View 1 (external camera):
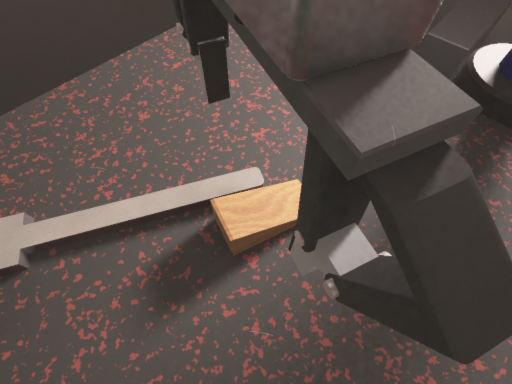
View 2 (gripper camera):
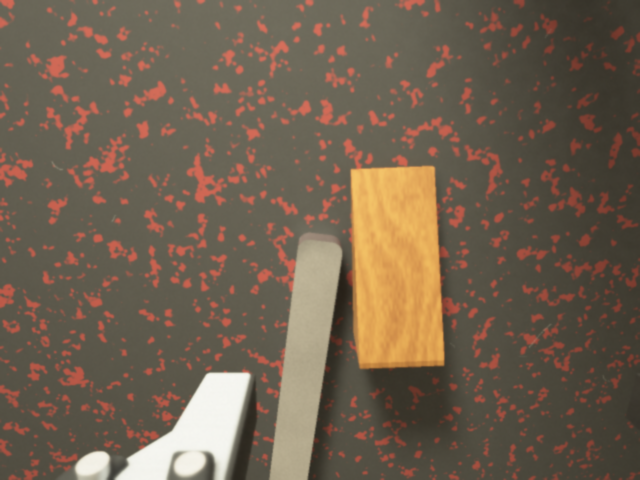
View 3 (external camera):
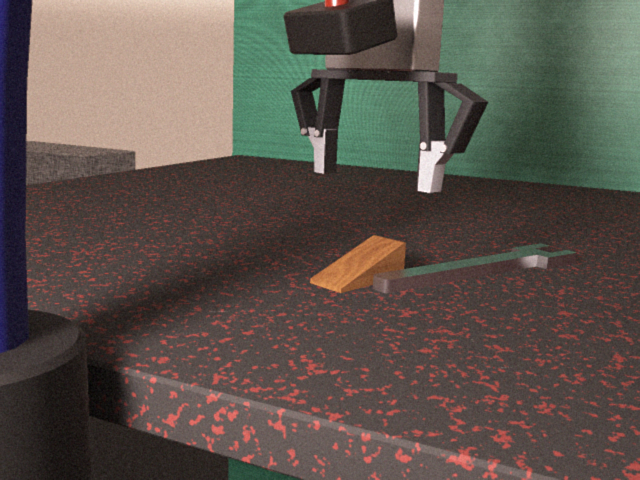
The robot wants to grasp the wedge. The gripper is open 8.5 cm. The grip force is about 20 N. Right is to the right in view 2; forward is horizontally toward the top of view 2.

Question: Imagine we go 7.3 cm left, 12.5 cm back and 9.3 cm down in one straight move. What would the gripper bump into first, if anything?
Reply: The table
